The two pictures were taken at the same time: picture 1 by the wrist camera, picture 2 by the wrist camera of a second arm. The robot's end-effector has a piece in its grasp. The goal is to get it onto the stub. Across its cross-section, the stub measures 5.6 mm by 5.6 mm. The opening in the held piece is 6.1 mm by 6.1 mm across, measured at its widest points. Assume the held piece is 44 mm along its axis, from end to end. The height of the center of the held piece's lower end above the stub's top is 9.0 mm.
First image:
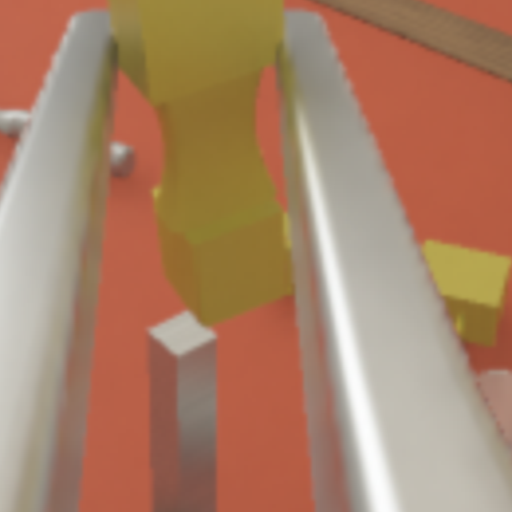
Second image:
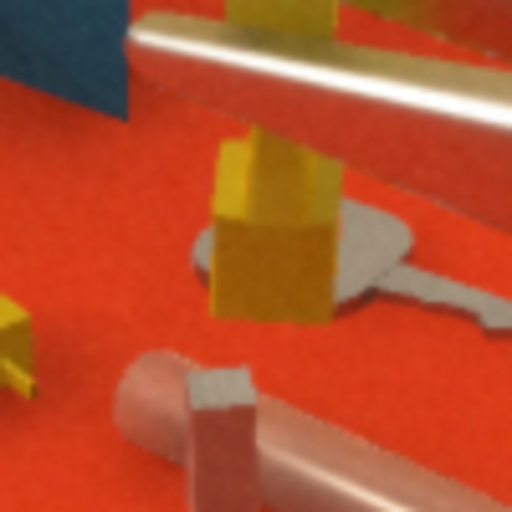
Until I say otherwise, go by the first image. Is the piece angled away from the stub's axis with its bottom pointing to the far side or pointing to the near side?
Far side
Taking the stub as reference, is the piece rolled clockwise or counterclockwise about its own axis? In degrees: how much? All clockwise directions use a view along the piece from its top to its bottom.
Clockwise, 12.5°
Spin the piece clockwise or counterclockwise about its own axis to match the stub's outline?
Counterclockwise
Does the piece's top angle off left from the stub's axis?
Yes
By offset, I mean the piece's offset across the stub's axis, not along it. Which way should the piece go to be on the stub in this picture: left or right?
left
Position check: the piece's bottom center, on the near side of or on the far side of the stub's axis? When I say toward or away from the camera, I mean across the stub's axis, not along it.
Near side
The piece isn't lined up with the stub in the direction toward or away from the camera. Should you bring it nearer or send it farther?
Farther
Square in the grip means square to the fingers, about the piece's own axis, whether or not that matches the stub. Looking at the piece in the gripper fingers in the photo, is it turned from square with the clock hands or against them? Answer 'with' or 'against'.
against
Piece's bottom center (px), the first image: [225, 284]
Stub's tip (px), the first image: [182, 333]
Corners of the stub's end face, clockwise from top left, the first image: [147, 330], [187, 310], [217, 335], [177, 356]
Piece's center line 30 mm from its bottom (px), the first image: [200, 50]
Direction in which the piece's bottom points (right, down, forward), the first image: [0.09, 0.85, 0.52]
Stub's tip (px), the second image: [220, 387]
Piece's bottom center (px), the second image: [275, 285]
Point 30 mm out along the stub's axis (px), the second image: [215, 90]
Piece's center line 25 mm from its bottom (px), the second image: [283, 51]
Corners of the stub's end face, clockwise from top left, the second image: [184, 372], [247, 366], [256, 403], [192, 409]
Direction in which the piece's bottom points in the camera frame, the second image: [-0.11, 0.77, 0.63]
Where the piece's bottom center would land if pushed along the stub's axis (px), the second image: [275, 369]
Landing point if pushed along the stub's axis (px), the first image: [224, 349]
